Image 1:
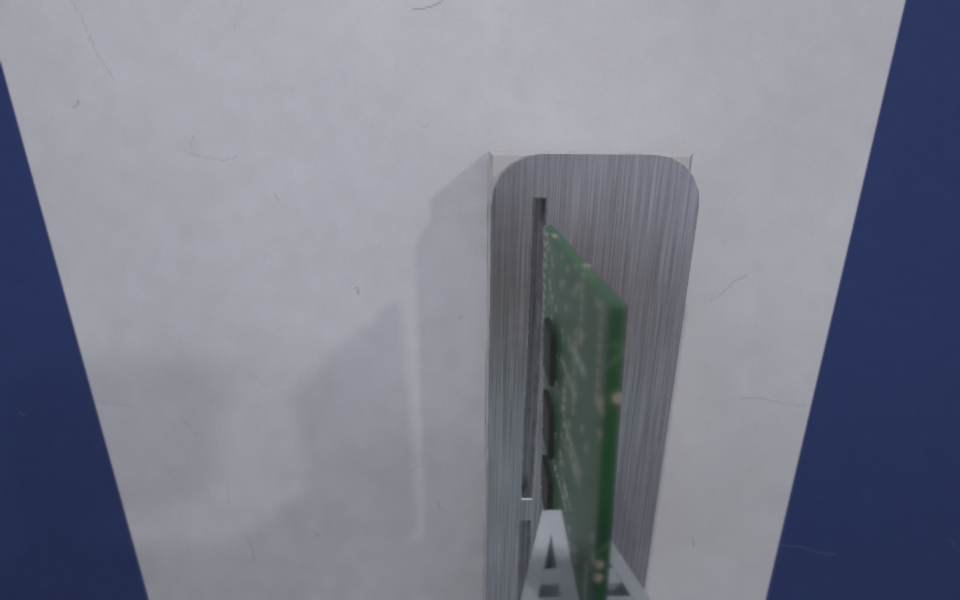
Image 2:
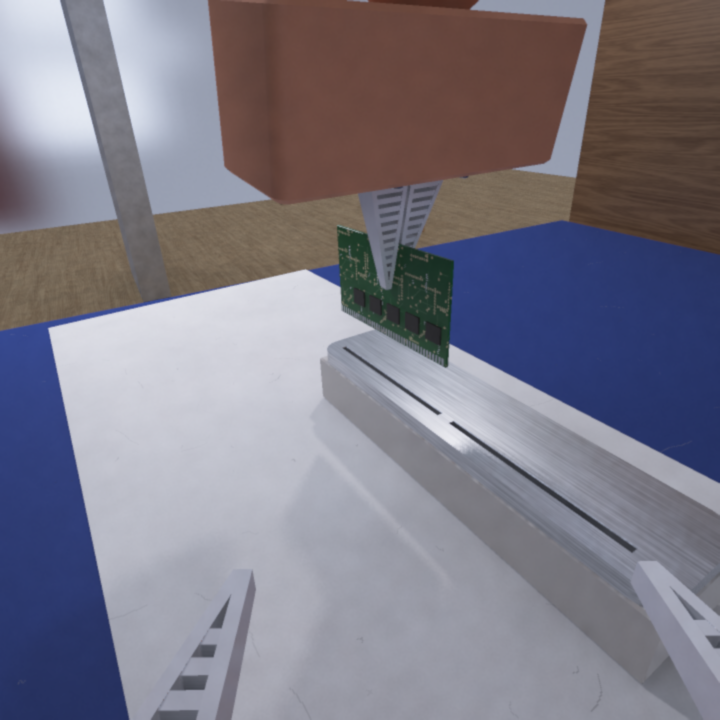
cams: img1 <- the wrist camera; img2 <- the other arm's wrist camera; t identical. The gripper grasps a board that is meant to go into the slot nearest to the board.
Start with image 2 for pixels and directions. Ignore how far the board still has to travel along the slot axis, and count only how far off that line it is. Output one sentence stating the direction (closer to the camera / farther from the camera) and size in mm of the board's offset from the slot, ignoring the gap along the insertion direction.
The board is 1.4 mm closer to the camera.
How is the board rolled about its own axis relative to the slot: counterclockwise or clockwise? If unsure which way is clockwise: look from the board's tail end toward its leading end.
Counterclockwise
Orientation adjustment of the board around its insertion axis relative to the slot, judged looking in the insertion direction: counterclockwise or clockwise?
clockwise
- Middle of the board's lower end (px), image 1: [544, 421]
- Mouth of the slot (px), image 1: [532, 364]
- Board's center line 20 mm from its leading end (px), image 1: [559, 485]
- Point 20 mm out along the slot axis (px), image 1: [541, 403]
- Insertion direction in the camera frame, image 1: [0.00, -0.30, 0.95]
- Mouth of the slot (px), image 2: [386, 376]
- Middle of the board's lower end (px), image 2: [388, 335]
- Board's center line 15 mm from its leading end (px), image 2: [388, 307]
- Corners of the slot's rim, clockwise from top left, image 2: [343, 348], [347, 347], [440, 412], [436, 414]
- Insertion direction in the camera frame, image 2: [0.04, 0.88, 0.46]
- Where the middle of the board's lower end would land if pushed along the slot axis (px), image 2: [388, 377]
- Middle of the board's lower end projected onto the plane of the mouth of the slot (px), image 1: [532, 370]
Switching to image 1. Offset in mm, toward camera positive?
-1.8 mm
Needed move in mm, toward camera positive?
1.8 mm
